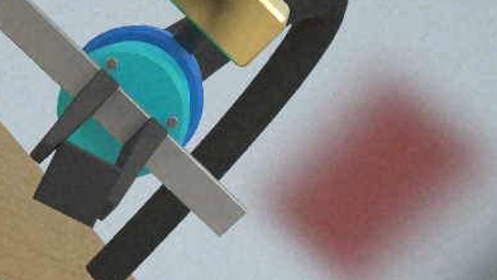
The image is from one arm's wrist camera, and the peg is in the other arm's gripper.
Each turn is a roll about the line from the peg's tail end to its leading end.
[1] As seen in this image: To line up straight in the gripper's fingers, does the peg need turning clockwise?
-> yes
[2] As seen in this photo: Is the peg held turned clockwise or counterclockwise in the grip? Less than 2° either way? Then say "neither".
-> counterclockwise
